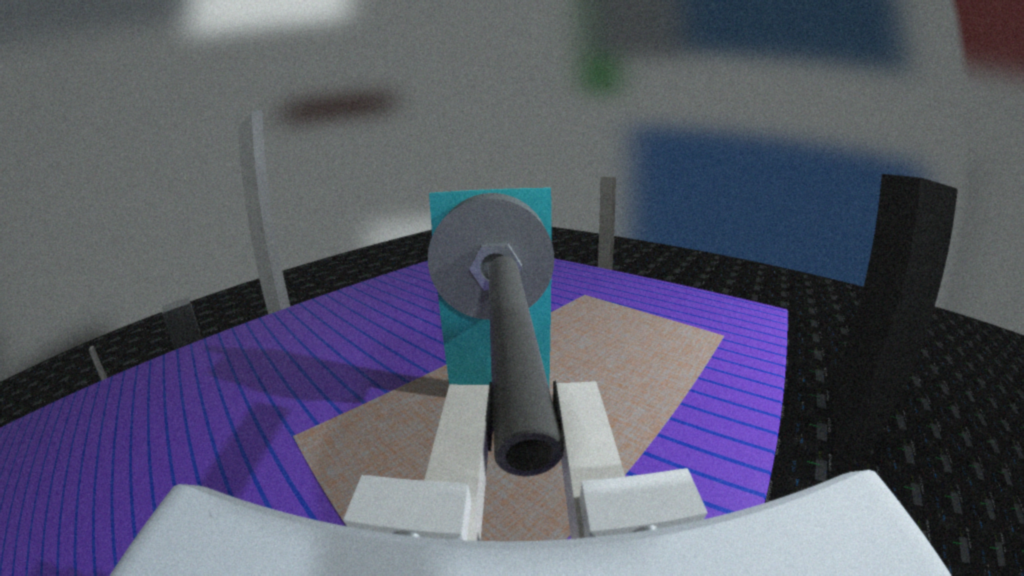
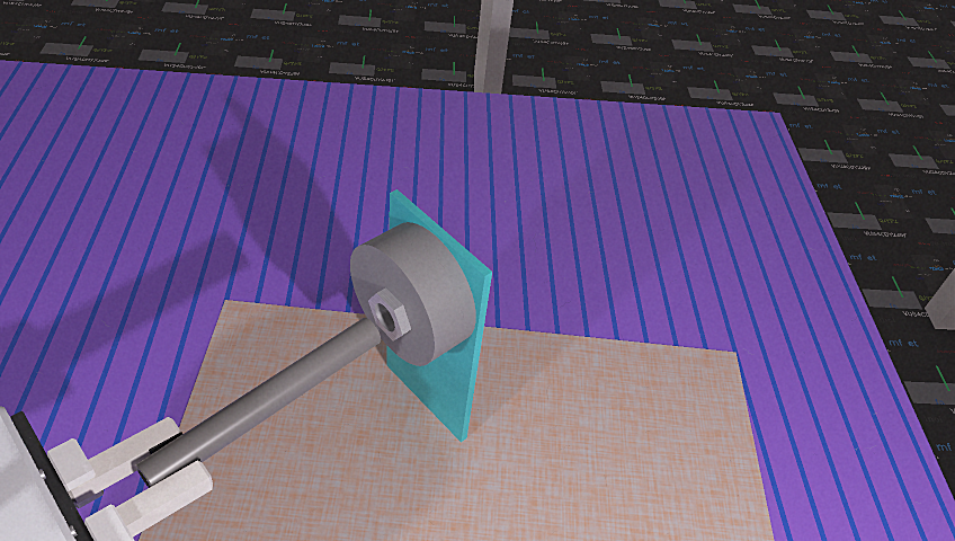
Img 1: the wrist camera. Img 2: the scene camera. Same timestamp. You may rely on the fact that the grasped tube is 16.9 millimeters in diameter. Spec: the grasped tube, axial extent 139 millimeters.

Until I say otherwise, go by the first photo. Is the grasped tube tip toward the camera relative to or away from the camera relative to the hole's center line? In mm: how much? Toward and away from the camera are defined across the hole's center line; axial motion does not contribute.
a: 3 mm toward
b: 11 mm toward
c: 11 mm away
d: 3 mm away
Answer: a
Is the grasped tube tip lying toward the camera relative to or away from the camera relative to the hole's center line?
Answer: Toward
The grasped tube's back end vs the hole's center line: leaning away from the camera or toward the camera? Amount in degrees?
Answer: Away, 0.4°
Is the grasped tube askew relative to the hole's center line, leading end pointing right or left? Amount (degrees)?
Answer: Left, 2.5°
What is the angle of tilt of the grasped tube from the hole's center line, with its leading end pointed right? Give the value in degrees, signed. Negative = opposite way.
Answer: -2.5
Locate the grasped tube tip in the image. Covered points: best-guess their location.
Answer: (503, 270)
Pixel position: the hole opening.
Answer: (495, 268)
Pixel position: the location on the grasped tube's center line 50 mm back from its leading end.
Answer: (508, 305)
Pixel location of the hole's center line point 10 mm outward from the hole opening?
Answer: (495, 273)
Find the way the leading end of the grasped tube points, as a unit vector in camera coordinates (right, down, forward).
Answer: [-0.07, -0.36, 0.93]
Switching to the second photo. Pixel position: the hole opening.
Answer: (384, 317)
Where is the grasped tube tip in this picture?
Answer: (371, 330)
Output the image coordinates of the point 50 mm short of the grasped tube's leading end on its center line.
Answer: (298, 378)
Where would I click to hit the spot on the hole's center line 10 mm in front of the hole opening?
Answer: (371, 325)
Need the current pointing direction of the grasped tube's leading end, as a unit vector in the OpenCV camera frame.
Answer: [0.71, -0.47, 0.52]
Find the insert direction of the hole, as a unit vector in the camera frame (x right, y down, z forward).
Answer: [0.74, -0.44, 0.51]
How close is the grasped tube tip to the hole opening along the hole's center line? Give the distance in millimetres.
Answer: 13 mm
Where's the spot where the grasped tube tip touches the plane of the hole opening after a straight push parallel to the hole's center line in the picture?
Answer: (390, 319)
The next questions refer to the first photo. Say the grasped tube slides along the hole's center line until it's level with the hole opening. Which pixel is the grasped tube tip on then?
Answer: (503, 263)
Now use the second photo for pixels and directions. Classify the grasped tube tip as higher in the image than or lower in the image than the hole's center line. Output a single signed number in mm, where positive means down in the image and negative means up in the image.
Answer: 2
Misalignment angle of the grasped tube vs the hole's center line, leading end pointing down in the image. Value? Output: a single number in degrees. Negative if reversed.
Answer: -2.4
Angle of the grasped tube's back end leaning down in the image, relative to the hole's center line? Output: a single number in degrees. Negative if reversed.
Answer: 2.4
